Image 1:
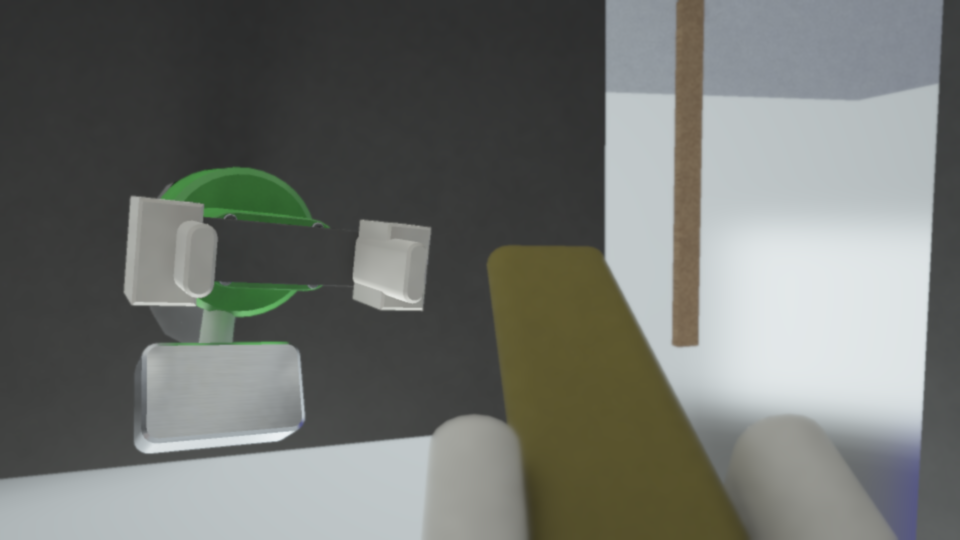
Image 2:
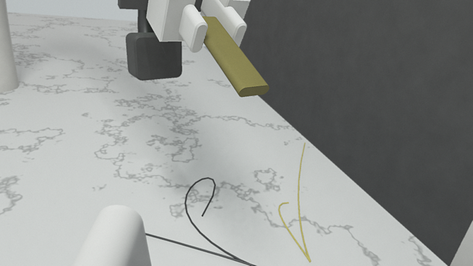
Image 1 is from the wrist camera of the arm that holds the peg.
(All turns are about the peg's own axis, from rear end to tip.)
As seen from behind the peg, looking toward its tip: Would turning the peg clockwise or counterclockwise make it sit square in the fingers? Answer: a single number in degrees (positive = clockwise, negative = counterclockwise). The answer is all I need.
-2

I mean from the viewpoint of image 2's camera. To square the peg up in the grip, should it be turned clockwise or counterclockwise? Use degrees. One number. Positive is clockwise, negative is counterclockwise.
2

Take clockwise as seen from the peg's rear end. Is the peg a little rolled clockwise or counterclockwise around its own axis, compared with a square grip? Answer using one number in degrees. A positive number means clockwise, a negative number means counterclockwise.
2

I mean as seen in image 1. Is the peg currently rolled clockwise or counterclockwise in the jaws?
Clockwise
